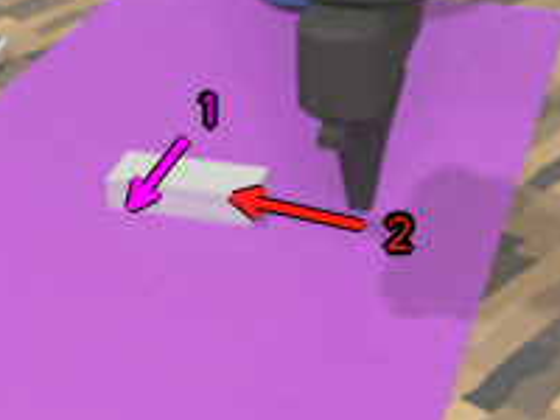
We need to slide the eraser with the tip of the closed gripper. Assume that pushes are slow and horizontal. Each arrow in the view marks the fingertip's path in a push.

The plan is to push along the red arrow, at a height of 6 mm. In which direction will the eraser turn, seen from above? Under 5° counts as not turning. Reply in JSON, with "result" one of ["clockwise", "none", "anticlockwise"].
{"result": "none"}
